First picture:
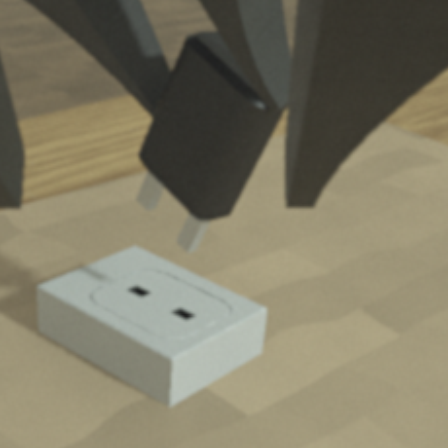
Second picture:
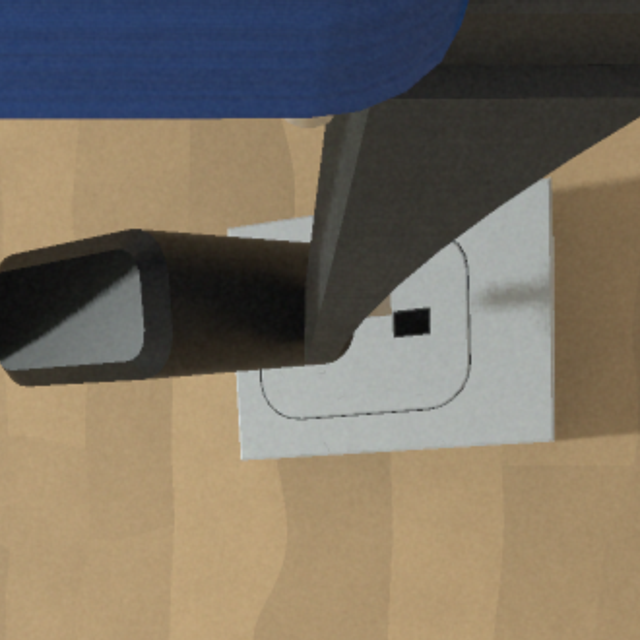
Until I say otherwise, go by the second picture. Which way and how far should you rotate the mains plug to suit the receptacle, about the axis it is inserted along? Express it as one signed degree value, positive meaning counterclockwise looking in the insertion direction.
+3°
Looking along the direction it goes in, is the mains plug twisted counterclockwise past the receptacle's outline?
No.
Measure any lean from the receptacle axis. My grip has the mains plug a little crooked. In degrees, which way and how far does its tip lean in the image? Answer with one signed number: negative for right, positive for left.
-21°
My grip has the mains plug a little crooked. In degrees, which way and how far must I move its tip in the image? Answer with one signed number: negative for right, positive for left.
21°
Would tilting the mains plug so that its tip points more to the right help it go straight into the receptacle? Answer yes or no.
no
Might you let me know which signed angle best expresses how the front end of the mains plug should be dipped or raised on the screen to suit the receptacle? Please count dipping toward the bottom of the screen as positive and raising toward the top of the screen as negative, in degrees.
+6°
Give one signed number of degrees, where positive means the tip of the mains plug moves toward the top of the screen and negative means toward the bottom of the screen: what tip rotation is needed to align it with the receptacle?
-6
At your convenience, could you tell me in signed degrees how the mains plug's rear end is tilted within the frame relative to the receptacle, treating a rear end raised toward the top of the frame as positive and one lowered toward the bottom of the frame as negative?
-6°
